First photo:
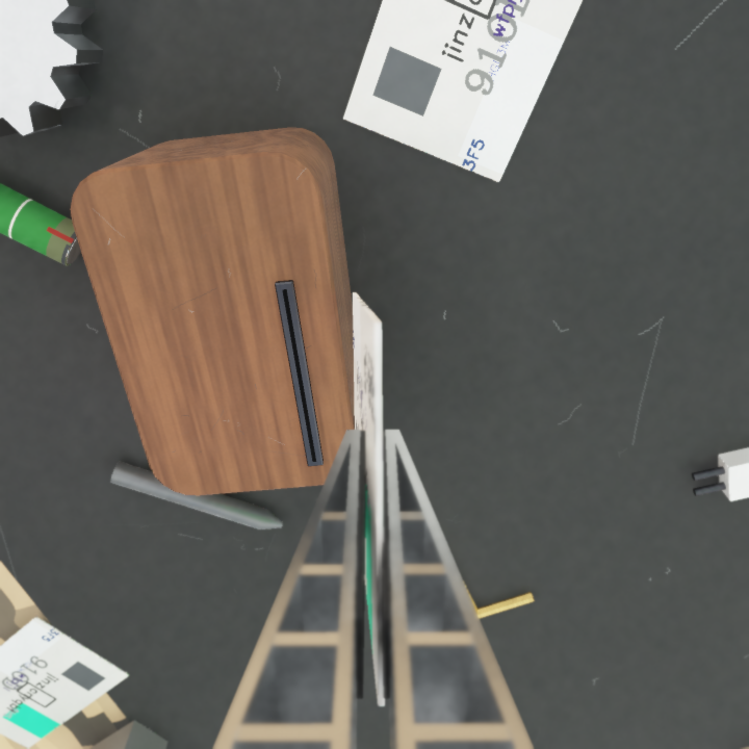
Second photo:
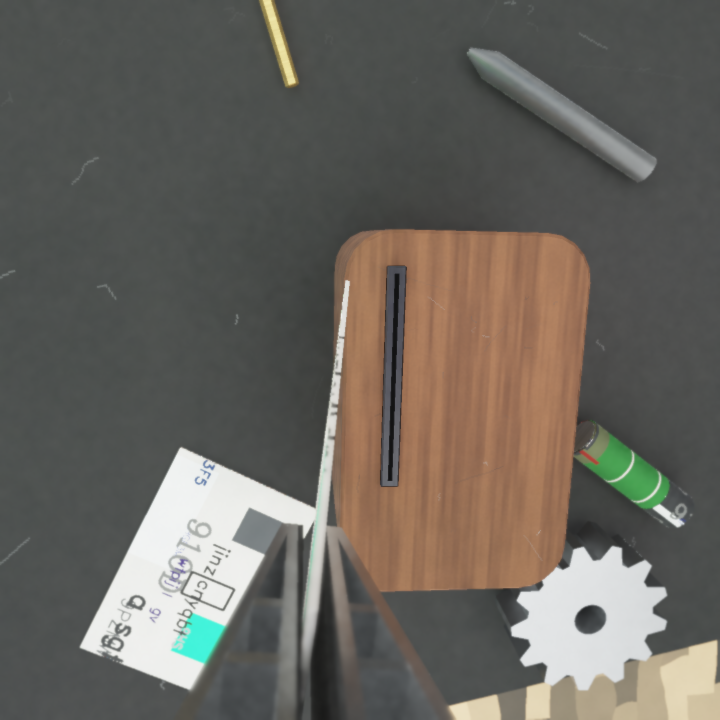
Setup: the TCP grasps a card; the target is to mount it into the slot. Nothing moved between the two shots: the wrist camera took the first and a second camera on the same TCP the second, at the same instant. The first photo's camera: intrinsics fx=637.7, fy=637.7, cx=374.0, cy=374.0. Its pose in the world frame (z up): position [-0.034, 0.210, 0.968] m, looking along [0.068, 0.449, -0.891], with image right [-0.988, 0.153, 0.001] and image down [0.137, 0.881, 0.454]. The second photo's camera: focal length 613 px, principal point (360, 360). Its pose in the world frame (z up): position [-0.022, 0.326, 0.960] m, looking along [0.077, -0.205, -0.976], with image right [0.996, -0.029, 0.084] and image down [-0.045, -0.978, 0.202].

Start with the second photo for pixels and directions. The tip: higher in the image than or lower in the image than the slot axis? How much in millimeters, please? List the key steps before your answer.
Tip at (333, 386), slot at (393, 380)
Gap along the axis ≈ 9.1 mm
Pushed straight in, it lands at (332, 377)
Its miss has a component of 4.6 px toward the top of the picture
Scale that way ≈ 3.84 px/mm
Offset = 4.6 / 3.84 = 1.2 mm
=> 1.2 mm higher
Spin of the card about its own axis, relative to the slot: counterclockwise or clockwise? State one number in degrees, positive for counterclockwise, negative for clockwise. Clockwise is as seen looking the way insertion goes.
-6
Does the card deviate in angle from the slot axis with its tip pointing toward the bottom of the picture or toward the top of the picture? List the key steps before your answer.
Tip at (333, 386)
50 mm back along its center line: (315, 540)
If it were straight, that would be at (346, 463)
The difference has a component of 81.8 px toward the bottom of the picture
At about 5.76 px/mm, that's 81.8 / 5.76 = 14.2 mm
Its rear end leans asin(14.2 / 50) = 16° that way, so its tip points toward the top of the picture
=> Up
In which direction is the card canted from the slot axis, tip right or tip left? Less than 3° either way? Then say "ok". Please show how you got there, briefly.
Tip at (333, 386)
50 mm back along its center line: (315, 540)
If it were straight, that would be at (346, 463)
The difference has a component of 31.2 px left
At about 6.18 px/mm, that's 31.2 / 6.18 = 5.0 mm
Its rear end leans asin(5.0 / 50) = 6° that way, so its tip points right
=> Right
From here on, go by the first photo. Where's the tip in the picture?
(355, 394)
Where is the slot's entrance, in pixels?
(300, 381)
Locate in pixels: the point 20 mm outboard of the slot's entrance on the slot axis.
(292, 418)
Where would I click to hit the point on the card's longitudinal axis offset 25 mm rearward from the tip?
(359, 417)
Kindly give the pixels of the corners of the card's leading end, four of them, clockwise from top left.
(352, 298), (356, 298), (358, 486), (355, 487)
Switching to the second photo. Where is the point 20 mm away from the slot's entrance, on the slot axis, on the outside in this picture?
(405, 402)
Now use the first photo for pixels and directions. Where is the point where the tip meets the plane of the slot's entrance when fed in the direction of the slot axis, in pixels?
(356, 379)
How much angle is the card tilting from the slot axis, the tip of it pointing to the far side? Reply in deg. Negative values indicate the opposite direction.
+18
